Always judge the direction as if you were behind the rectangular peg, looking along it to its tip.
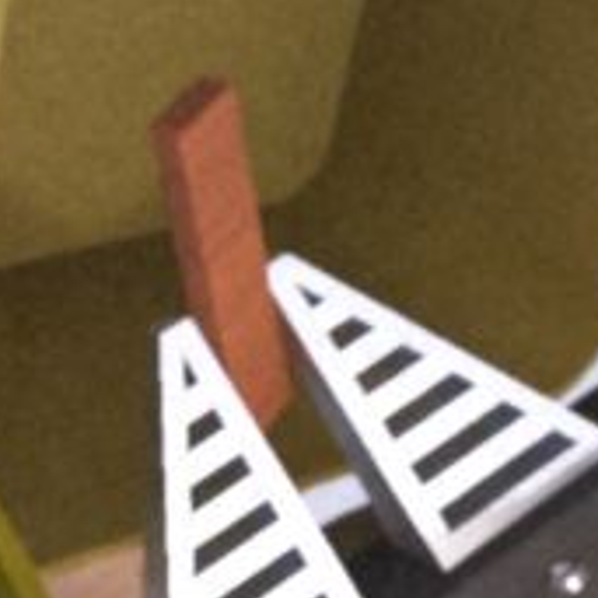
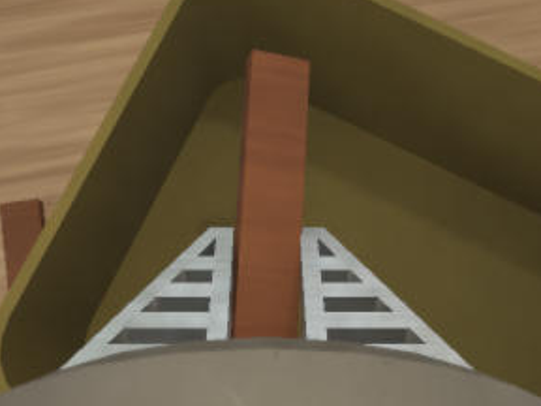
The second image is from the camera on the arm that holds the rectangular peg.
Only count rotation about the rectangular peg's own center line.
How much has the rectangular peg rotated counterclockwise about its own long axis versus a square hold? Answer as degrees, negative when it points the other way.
-17
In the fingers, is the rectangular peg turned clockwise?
Yes
